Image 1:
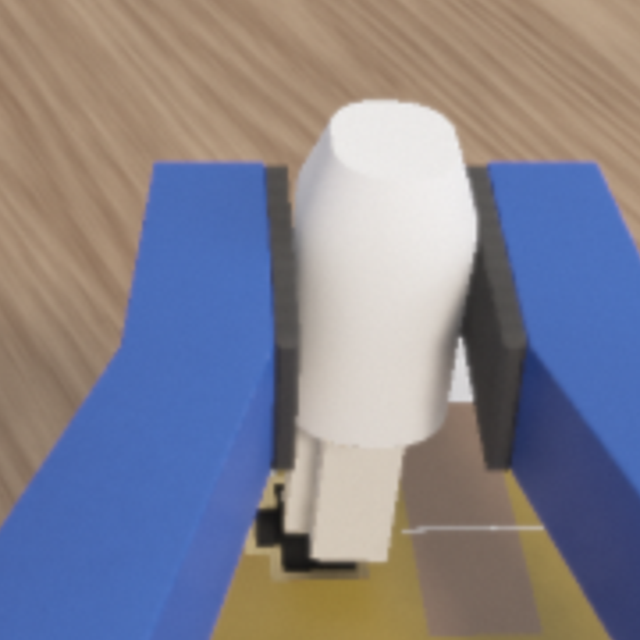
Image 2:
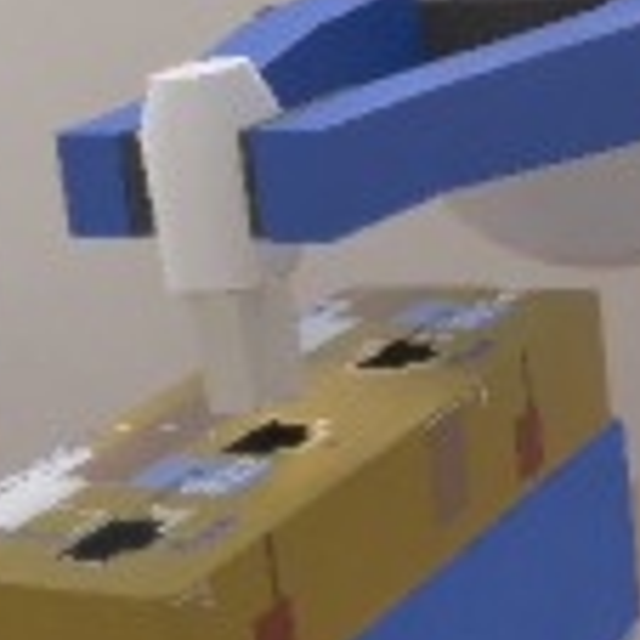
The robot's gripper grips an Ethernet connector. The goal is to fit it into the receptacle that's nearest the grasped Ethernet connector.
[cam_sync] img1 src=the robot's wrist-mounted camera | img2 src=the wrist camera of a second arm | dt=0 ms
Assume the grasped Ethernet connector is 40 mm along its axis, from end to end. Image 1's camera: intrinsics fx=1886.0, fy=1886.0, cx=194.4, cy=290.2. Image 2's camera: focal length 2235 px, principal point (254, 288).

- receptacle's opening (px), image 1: (314, 526)
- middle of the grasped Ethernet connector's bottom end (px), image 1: (344, 517)
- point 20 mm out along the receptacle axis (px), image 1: (323, 358)
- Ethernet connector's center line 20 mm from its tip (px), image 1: (367, 342)
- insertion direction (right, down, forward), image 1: [0.00, 0.80, 0.60]
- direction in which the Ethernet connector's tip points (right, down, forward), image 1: [-0.05, 0.81, 0.59]
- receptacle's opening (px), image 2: (268, 437)
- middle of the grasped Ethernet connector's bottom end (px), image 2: (260, 398)
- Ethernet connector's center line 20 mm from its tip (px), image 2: (230, 236)
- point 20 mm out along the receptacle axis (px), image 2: (247, 273)
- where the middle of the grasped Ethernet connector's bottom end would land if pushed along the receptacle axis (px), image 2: (264, 428)
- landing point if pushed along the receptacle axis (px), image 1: (342, 547)

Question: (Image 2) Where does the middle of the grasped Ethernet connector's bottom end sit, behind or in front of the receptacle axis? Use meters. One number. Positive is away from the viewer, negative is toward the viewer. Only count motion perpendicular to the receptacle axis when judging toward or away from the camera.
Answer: 0.0037

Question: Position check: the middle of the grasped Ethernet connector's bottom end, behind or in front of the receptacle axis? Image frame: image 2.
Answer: behind

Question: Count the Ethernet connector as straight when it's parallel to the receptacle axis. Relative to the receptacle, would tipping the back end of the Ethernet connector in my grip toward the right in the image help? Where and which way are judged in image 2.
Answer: Yes

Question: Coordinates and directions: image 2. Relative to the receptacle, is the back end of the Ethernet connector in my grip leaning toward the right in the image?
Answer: No

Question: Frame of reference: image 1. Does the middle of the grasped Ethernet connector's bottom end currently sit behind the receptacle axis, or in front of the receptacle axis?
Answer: in front

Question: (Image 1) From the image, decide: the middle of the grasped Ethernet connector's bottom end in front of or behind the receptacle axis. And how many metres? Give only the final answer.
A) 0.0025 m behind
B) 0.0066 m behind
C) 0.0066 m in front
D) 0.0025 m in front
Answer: D
